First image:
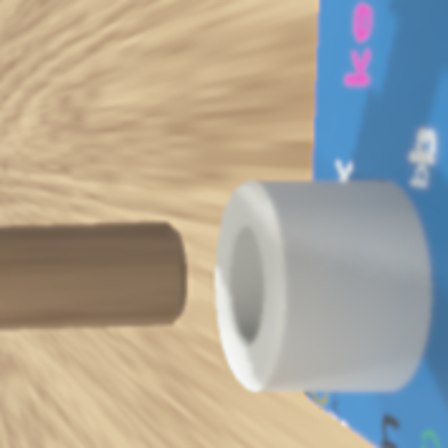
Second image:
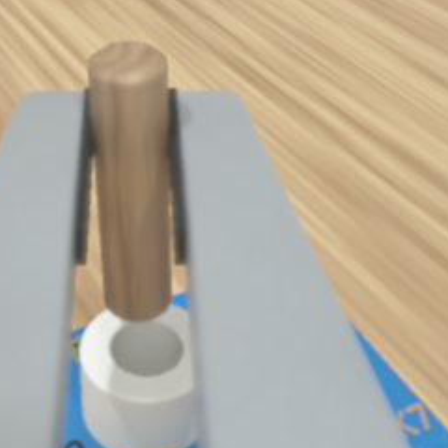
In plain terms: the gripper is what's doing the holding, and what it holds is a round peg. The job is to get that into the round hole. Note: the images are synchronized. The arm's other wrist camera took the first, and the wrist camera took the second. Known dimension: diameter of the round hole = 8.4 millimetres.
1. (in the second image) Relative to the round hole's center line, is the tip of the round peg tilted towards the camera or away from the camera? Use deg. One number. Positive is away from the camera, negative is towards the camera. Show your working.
If it were straight, the round peg would be seen about 45° from end-on
It's seen about 45° from end-on
Its tail end leans 45 - 45 = 0°
So: 0

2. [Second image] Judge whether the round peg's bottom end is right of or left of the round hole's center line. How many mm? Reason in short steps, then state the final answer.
Tip at [138, 301], round hole at [146, 345]
Gap along the axis ≈ 4.1 mm
Pushed straight in, it lands at [137, 326]
Its miss has a component of 8.7 px left
Scale that way ≈ 8.58 px/mm
Offset = 8.7 / 8.58 = 1.0 mm
So: 1.0 mm left

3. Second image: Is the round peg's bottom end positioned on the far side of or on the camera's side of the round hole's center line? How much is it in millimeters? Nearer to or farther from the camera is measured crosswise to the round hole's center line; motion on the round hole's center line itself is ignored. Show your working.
The second image: tip at [138, 301], round hole at [146, 345]
The first image: tip at [176, 272], round hole at [244, 284]
Let g be the gap along the axis, d the offset away from the second image's camera, and s the offset to the right in the second image
s ≈ -1.0 mm
In the second image it looks 4.9 mm out along the axis: 0.67 g + 0.74 d + 0.01 s = 4.9
In the first image it looks 4.8 mm out along the axis: 0.95 g + 0.24 d - 0.17 s = 4.8
Solving: g = 4.1 mm, d = 2.9 mm
So: 2.9 mm to the far side

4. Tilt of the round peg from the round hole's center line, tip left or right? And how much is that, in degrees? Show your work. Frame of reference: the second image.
Tip at [138, 301]
30 mm back along its center line: [128, 79]
If it were straight, that would be at [139, 80]
The difference has a component of 11.1 px left
At about 10.15 px/mm, that's 11.1 / 10.15 = 1.1 mm
Its tail end leans asin(1.1 / 30) = 2° that way, so its tip points right
So: 2° right
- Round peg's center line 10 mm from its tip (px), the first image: [43, 276]
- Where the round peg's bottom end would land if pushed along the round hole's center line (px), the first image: [231, 272]
